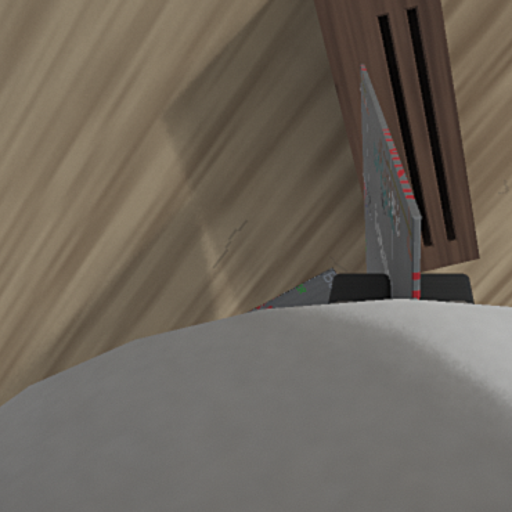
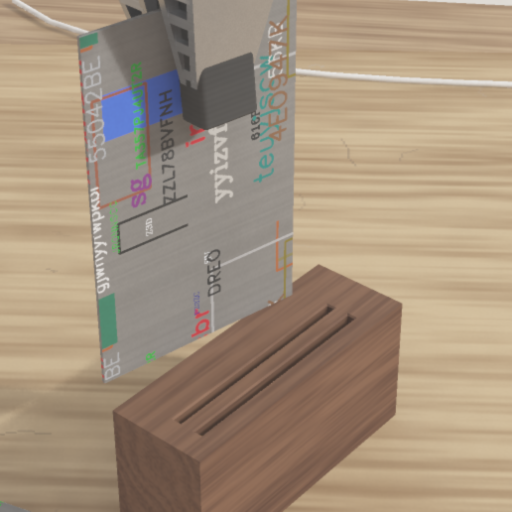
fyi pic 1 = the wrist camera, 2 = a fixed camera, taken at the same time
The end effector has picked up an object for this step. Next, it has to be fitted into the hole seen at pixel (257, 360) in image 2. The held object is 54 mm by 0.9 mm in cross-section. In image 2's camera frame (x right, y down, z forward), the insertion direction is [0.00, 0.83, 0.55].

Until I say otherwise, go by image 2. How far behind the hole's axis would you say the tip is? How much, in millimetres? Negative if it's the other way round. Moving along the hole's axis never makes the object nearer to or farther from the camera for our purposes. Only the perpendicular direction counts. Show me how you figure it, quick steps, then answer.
Image 2: tip at (200, 337), hole at (257, 360)
Image 1: tip at (365, 186), hole at (407, 143)
Let g be the gap along the axis, d the offset away from image 2's camera, and s the offset to the right in image 2
s ≈ -13.1 mm
In image 2 it looks 5.5 mm out along the axis: 0.78 g + 0.62 d + 0.01 s = 5.5
In image 1 it looks 5.0 mm out along the axis: 0.3 g - 0.83 d - 0.48 s = 5.0
Solving: g = 4.6 mm, d = 3.2 mm
So: 3.2
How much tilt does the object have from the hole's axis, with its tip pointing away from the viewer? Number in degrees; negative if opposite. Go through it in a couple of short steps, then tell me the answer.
Tip at (200, 337)
50 mm back along its center line: (196, 152)
If it were straight, that would be at (195, 152)
The difference has a component of 0.4 px toward the viewer
At about 2.39 px/mm, that's 0.4 / 2.39 = 0.2 mm
Its rear end leans asin(0.2 / 50) = 0° that way
So: 0
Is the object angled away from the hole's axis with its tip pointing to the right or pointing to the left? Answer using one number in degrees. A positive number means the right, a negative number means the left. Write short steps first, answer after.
Tip at (200, 337)
50 mm back along its center line: (196, 152)
If it were straight, that would be at (195, 152)
The difference has a component of 0.8 px to the right
At about 4.67 px/mm, that's 0.8 / 4.67 = 0.2 mm
Its rear end leans asin(0.2 / 50) = 0° that way
So: 0
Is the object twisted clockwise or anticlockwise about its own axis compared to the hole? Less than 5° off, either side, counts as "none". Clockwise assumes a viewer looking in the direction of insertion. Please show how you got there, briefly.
Across its tip, its midline runs from (108, 380) to (286, 296)
Matched to the hole, that would run from (123, 391) to (271, 287)
So it's rolled about 12° clockwise
So: Clockwise
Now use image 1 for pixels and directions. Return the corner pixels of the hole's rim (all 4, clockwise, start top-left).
(378, 18), (387, 16), (432, 245), (424, 247)
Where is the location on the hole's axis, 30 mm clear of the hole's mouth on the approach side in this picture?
(425, 186)
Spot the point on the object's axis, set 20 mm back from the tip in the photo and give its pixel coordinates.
(372, 219)
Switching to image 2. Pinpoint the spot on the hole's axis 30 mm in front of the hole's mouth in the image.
(257, 254)
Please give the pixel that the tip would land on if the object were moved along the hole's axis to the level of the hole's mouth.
(201, 352)
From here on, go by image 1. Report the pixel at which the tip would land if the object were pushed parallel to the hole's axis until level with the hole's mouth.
(364, 180)
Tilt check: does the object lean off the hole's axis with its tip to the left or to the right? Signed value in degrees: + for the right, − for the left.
0
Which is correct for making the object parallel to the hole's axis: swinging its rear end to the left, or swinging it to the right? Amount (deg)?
0°
